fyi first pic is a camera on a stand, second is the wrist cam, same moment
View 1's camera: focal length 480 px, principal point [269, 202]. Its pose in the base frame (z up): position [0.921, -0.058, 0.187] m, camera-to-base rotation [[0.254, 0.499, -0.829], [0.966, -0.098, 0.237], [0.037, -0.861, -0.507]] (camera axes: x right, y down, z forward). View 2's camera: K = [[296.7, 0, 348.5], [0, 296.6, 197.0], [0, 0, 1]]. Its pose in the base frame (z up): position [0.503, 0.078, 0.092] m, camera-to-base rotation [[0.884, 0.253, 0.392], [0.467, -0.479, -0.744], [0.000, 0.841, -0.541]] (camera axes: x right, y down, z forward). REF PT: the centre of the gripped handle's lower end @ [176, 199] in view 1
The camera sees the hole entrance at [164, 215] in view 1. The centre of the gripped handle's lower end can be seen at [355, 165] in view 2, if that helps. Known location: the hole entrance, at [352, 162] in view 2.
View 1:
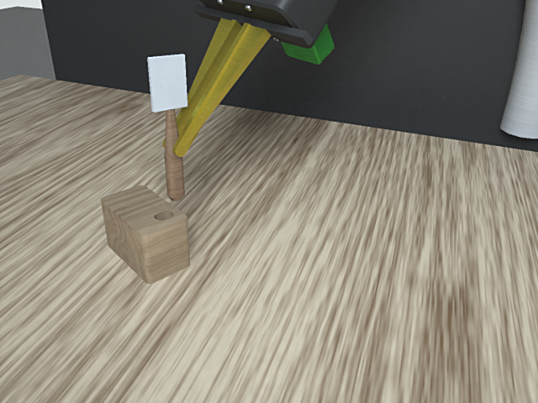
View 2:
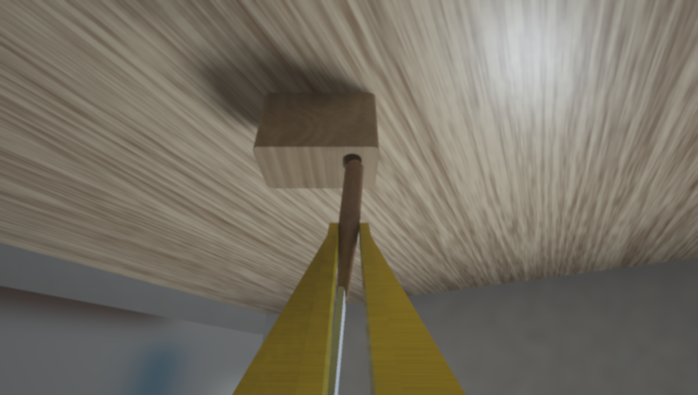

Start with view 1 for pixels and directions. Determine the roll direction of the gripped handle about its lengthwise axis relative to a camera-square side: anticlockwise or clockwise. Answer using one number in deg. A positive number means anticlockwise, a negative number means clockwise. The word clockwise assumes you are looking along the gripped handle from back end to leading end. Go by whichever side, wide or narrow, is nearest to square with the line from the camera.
31
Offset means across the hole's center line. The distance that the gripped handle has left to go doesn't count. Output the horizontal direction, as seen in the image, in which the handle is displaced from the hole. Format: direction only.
right
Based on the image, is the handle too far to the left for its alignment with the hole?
No
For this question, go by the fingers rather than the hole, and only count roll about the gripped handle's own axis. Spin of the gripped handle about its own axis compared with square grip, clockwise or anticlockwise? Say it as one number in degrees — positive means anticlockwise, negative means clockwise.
0
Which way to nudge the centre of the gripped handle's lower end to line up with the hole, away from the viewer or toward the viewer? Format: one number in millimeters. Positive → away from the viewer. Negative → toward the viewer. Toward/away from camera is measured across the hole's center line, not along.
-4.7
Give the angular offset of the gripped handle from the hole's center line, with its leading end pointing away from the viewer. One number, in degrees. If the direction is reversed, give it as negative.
-6
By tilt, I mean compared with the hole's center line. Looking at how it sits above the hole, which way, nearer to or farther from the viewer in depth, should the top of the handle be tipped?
Toward the viewer
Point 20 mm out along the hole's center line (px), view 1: [162, 194]
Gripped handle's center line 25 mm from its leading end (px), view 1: [174, 171]
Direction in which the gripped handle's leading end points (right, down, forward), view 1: [-0.02, 0.91, 0.42]
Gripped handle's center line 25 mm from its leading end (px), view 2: [351, 200]
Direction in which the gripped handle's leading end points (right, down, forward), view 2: [0.08, -0.81, 0.58]
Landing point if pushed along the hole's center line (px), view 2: [354, 149]
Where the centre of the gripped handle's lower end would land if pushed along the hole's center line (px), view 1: [177, 211]
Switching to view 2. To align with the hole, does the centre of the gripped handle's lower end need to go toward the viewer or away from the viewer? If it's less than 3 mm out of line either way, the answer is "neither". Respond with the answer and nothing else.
Away
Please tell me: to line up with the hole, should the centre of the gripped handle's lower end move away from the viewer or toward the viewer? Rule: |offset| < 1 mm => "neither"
Away
